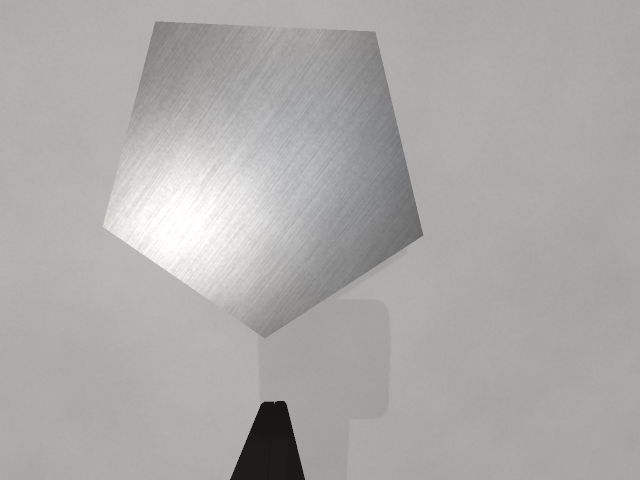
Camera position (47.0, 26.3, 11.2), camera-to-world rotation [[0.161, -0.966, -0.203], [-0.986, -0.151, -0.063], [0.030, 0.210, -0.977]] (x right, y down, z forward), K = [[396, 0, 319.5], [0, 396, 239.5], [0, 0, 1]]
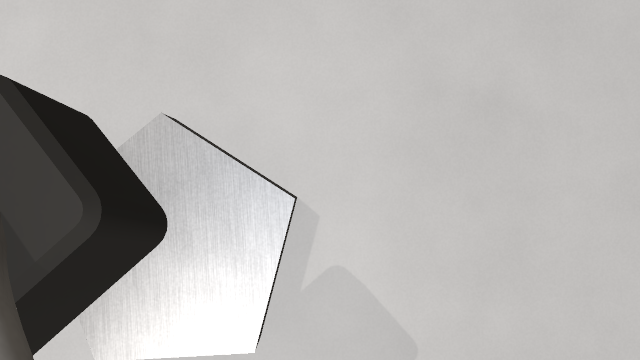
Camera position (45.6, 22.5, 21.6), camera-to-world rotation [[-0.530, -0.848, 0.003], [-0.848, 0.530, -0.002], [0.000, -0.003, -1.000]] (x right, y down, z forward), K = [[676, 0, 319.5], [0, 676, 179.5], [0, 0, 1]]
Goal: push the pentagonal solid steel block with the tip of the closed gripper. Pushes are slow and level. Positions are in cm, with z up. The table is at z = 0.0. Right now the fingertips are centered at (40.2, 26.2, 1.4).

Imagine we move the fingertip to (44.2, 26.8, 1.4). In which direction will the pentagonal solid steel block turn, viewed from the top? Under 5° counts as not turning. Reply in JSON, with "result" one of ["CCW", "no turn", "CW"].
{"result": "no turn"}

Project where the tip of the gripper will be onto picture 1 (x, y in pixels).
(271, 262)
